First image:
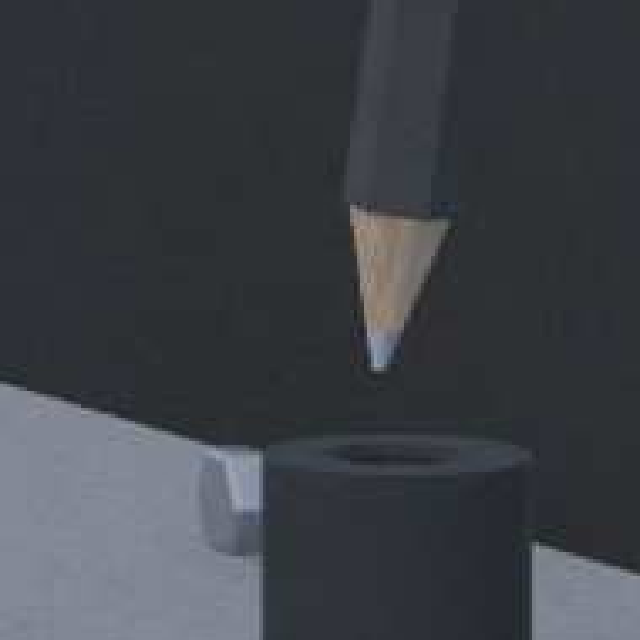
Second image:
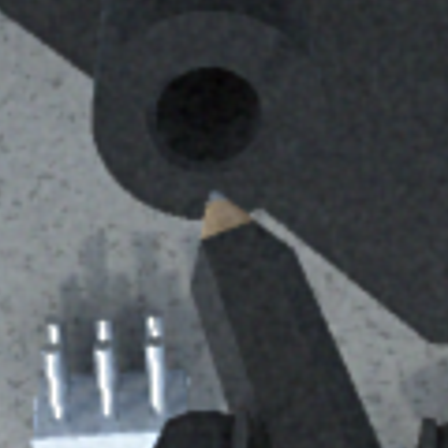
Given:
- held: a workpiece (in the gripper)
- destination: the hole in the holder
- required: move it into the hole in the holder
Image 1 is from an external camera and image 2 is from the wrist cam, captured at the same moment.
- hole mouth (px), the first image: (396, 453)
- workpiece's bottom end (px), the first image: (378, 369)
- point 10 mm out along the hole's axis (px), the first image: (395, 342)
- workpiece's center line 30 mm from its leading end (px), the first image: (425, 30)
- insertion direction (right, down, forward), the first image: [0.00, 1.00, 0.04]
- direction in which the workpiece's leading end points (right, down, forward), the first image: [-0.13, 0.99, 0.11]
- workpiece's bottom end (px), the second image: (214, 196)
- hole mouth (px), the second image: (209, 119)
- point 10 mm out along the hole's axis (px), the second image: (212, 163)
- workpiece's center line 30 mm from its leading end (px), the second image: (278, 365)
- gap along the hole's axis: 8.1 mm
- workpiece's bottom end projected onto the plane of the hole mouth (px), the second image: (211, 160)
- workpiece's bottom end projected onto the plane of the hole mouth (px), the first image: (378, 461)
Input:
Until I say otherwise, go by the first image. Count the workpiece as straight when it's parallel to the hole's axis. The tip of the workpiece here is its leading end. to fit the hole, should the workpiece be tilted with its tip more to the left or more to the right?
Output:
right
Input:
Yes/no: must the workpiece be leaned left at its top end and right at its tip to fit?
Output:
yes
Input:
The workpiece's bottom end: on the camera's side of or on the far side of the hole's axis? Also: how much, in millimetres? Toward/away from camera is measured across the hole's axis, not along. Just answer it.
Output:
camera's side, 4.5 mm
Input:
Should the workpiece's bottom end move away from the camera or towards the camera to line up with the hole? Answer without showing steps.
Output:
away
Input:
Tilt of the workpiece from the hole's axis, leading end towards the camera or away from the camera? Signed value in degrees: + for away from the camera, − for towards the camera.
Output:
3.2
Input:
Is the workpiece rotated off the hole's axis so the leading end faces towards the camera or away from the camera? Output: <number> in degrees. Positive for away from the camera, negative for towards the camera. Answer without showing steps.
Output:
3.2
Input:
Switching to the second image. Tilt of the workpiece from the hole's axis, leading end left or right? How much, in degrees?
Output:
left, 8.4°
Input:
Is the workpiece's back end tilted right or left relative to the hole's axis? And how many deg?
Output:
right, 8.4°
